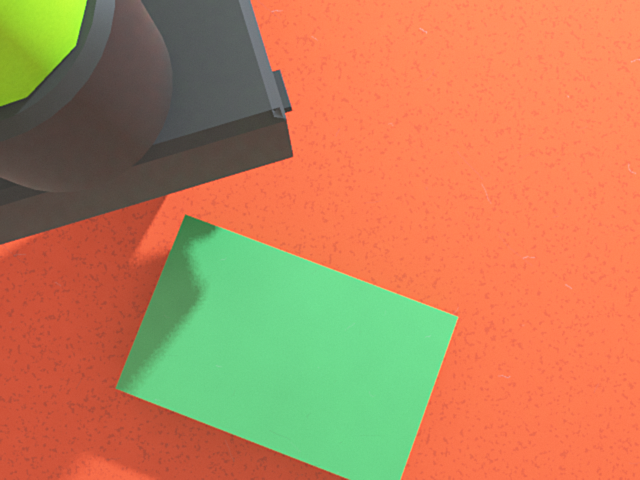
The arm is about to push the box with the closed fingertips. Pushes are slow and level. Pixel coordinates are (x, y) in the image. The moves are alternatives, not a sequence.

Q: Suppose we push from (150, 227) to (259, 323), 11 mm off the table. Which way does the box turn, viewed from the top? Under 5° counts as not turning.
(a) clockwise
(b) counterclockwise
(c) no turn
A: c

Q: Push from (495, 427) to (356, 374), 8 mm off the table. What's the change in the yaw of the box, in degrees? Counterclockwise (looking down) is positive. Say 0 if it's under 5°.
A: 0

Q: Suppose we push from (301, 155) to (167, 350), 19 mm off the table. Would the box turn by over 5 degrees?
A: Yes
